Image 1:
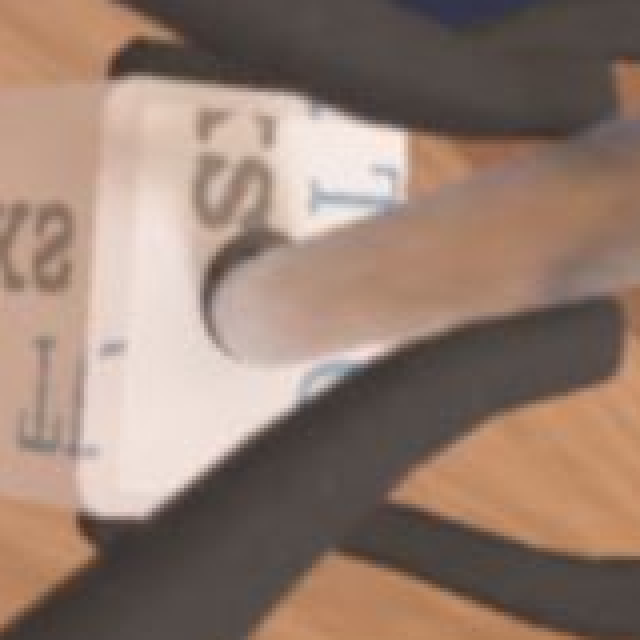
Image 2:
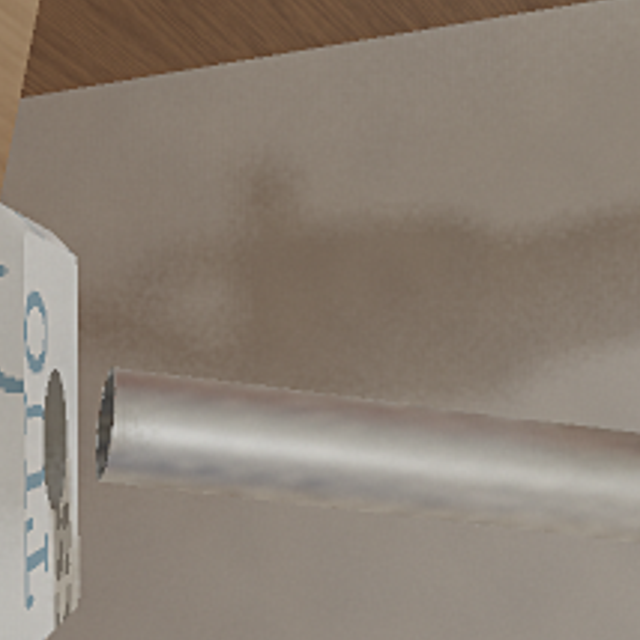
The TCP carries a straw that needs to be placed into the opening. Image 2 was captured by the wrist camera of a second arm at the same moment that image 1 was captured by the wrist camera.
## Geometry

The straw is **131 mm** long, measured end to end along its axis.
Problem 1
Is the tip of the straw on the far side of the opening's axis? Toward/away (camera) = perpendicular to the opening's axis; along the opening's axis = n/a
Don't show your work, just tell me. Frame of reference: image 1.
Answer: no

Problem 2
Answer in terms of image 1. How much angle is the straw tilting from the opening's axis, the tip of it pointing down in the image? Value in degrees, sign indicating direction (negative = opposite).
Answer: 6.9

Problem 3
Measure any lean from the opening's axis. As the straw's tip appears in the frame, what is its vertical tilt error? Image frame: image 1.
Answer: Tip tilted down

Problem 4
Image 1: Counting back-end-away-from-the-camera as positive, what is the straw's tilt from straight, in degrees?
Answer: -15.6 degrees

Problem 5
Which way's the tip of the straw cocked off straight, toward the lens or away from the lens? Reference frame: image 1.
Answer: Away

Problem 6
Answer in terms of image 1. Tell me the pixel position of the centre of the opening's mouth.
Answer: (262, 296)

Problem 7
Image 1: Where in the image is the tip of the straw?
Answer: (270, 311)

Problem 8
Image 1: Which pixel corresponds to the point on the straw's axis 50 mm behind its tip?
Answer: (512, 237)

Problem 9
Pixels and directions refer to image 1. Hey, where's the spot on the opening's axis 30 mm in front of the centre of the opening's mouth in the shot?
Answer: (478, 307)

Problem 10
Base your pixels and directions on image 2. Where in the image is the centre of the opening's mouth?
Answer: (55, 439)

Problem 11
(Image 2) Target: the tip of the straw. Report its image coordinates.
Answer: (105, 424)

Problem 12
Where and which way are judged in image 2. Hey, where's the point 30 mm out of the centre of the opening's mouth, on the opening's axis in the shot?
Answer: (412, 440)

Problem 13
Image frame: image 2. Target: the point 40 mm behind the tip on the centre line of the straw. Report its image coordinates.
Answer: (543, 476)

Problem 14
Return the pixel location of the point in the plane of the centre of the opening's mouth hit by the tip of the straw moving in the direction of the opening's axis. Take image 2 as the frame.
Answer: (58, 424)

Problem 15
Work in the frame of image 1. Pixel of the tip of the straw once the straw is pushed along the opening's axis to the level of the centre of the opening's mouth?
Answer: (244, 310)

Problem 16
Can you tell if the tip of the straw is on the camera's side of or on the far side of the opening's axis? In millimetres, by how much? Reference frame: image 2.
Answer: far side, 1.7 mm

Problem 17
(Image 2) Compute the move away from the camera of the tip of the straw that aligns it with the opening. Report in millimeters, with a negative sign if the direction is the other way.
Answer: -1.7
